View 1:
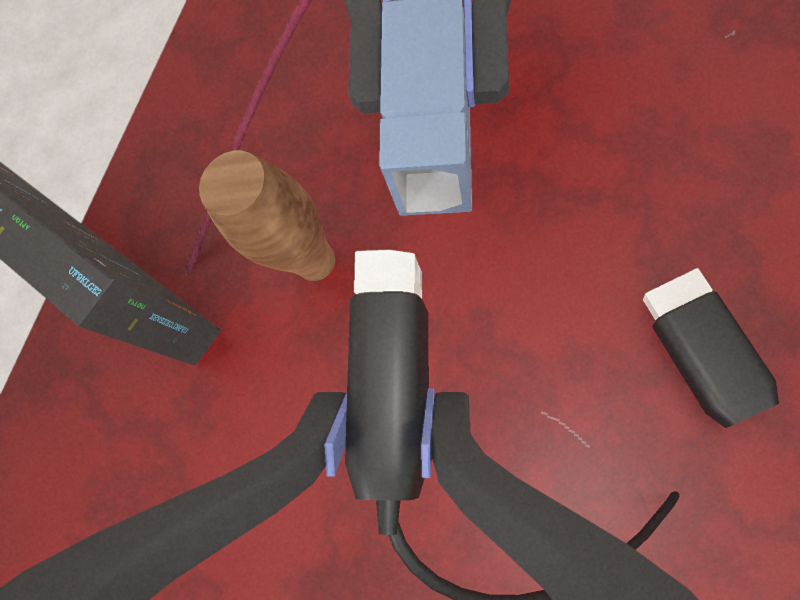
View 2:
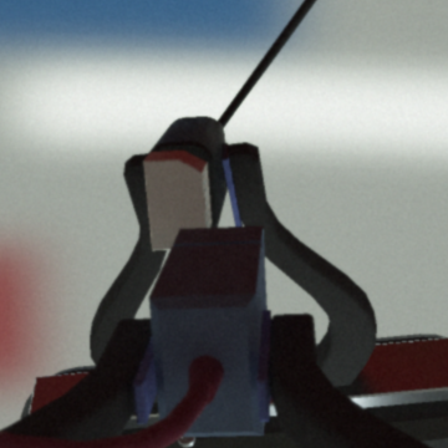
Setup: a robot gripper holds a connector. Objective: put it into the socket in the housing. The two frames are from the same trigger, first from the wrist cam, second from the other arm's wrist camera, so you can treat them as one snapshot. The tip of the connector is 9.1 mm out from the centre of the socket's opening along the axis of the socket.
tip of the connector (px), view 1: x=391, y=263
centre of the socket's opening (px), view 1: x=429, y=191
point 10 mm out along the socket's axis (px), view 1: x=429, y=244
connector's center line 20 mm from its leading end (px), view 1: x=390, y=365
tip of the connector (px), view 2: x=176, y=205
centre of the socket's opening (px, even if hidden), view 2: x=225, y=283
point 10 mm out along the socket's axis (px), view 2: x=229, y=264
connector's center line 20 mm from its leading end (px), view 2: x=188, y=179
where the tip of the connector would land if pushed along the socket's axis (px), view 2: x=169, y=218
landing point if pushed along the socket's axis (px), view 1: x=392, y=220
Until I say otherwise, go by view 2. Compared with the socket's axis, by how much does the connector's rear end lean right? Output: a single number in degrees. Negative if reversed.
-1
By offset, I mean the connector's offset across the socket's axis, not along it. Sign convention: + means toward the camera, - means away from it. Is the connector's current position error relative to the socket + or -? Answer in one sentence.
The error is +.
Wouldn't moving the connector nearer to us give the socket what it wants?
No
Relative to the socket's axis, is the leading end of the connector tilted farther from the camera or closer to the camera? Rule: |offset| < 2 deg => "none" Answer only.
none
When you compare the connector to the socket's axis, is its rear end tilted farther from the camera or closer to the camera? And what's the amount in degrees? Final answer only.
1 deg closer
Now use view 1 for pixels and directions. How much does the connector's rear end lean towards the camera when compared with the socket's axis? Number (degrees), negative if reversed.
-1
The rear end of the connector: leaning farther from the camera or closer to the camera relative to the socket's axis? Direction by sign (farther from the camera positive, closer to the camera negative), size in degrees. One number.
1
